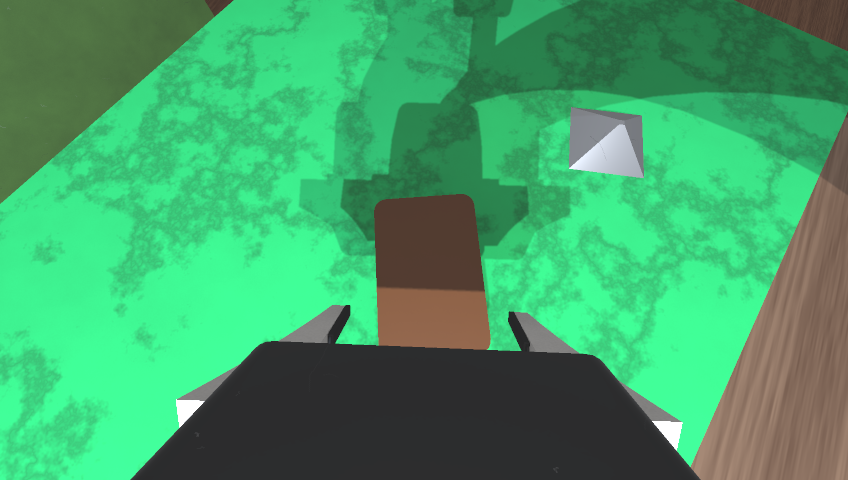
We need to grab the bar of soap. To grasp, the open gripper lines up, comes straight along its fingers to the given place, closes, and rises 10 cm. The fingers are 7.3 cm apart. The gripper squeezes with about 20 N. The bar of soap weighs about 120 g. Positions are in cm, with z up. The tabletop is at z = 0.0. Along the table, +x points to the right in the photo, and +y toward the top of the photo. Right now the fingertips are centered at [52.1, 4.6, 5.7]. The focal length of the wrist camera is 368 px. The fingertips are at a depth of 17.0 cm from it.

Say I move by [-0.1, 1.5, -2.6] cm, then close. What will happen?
The fingers miss it, and close on air.

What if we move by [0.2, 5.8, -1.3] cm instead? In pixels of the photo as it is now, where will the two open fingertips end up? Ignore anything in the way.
[364, 206] and [498, 210]

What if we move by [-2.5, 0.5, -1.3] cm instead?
[307, 304] and [452, 309]

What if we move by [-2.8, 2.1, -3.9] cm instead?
[319, 281] and [444, 285]

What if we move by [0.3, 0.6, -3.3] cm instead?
[367, 306] and [499, 312]

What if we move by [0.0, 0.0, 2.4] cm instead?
[338, 302] and [520, 309]

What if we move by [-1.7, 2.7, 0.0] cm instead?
[318, 254] and [468, 259]
